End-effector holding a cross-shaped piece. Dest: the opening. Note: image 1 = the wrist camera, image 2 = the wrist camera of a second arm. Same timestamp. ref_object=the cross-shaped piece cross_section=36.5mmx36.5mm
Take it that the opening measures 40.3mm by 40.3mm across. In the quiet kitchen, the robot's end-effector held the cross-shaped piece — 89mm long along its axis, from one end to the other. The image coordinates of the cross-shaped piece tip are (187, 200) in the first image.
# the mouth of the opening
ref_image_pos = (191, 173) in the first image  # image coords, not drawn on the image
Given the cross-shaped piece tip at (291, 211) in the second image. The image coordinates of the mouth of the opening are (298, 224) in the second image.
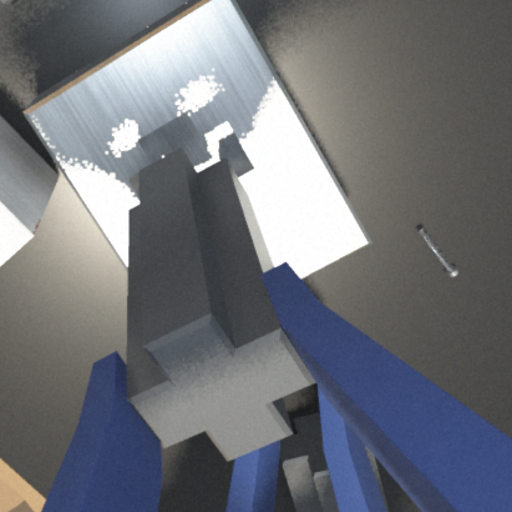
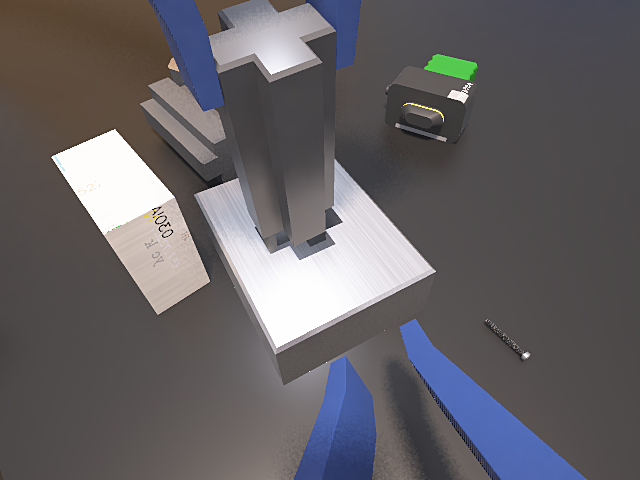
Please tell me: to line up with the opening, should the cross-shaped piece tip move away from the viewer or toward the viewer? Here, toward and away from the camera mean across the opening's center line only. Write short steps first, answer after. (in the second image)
The second image: tip at (291, 211), opening at (298, 224)
The first image: tip at (187, 200), opening at (191, 173)
Let g be the gap along the axis, d the offset away from the second image's camera, and s the offset to the right in the second image
s ≈ -2.8 mm
In the second image it looks 6.6 mm out along the axis: 0.66 g + 0.75 d + 0.01 s = 6.6
In the first image it looks 8.4 mm out along the axis: 0.29 g - 0.95 d + 0.09 s = 8.4
Solving: g = 15.1 mm, d = -4.5 mm
Answer: Away

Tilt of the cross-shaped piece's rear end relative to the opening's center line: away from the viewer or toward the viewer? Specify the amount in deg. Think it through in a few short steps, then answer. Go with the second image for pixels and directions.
Tip at (291, 211)
50 mm back along its center line: (280, 133)
If it were straight, that would be at (280, 120)
The difference has a component of 11.9 px toward the viewer
At about 1.63 px/mm, that's 11.9 / 1.63 = 7.3 mm
Its rear end leans asin(7.3 / 50) = 8° that way, so its tip points away from the viewer
Answer: Toward, 8 degrees

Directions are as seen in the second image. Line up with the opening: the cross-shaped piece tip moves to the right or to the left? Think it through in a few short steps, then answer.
Tip at (291, 211), opening at (298, 224)
Gap along the axis ≈ 15.2 mm
Pushed straight in, it lands at (294, 231)
Its miss has a component of 5.6 px to the left
Scale that way ≈ 2.0 px/mm
Offset = 5.6 / 2.0 = 2.8 mm
Answer: Right
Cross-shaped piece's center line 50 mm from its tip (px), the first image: (202, 287)
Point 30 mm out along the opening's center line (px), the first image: (197, 201)
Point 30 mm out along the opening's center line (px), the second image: (294, 180)
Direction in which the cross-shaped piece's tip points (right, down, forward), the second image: [0.02, 0.51, 0.86]
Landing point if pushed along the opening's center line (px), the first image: (185, 187)

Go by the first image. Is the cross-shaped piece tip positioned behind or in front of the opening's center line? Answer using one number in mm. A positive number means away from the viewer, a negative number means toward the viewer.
4.3

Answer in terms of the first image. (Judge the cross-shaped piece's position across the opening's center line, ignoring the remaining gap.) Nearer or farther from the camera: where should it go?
nearer
